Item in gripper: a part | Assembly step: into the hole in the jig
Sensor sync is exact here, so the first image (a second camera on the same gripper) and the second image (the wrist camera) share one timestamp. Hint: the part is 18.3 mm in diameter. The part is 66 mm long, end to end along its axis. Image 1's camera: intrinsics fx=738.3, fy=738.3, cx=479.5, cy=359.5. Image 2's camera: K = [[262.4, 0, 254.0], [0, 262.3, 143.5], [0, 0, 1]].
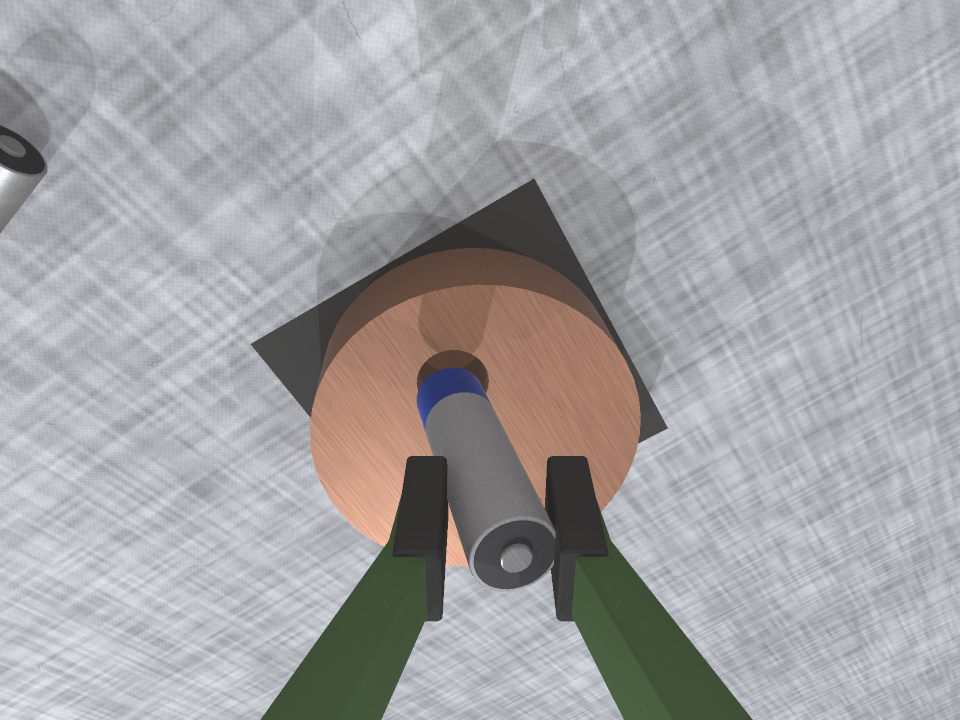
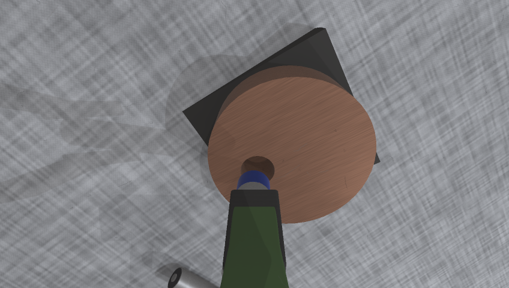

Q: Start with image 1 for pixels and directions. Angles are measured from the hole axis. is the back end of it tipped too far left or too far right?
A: right
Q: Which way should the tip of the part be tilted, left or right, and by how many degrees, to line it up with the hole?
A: Right, 8.8 degrees
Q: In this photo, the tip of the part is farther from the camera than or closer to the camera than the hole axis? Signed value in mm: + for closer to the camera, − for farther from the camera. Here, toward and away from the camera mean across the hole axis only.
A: 2.3
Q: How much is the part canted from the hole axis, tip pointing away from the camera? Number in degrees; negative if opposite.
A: 0.2
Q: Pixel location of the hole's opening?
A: (452, 382)
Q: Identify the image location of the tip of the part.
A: (449, 397)
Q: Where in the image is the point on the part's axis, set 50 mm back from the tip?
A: (496, 509)
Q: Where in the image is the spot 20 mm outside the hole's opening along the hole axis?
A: (456, 418)
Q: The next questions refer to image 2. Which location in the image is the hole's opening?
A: (257, 170)
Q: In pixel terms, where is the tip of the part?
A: (253, 184)
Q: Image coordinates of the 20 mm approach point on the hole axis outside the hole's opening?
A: (257, 191)
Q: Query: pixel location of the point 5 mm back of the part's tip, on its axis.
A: (253, 189)
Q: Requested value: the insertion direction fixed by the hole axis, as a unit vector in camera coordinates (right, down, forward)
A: [0.01, -0.45, 0.89]
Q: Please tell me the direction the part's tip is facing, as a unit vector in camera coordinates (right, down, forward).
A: [0.02, -0.31, 0.95]
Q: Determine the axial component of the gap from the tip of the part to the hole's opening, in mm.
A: 12.5 mm
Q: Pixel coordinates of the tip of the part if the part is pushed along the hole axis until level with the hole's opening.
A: (253, 172)
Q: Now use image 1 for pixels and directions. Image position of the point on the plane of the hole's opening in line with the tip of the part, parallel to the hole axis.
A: (447, 375)
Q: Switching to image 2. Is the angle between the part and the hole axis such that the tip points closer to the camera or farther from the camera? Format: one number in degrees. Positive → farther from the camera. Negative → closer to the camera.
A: 8.8
